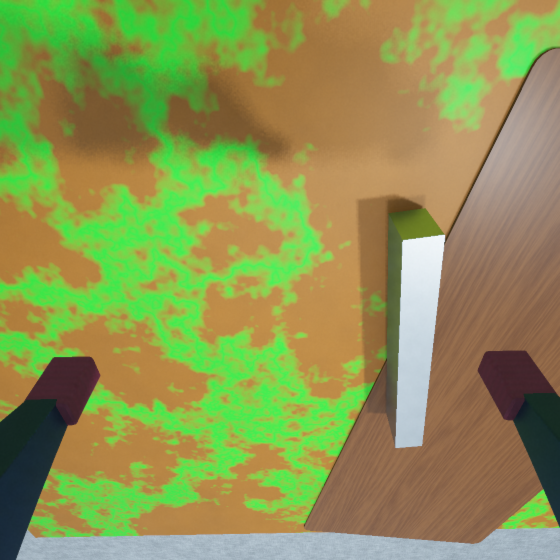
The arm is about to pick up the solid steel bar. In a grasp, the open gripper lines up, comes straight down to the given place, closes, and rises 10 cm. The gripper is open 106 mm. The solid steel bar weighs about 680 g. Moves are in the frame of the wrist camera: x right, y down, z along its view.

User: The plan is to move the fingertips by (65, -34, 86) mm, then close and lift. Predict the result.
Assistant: It swings in the fingers, since they grip too far from its center of mass.

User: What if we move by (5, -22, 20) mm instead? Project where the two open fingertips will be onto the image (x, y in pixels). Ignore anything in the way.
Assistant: (141, 287) and (462, 281)

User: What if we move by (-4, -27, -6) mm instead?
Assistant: (71, 268) and (476, 261)
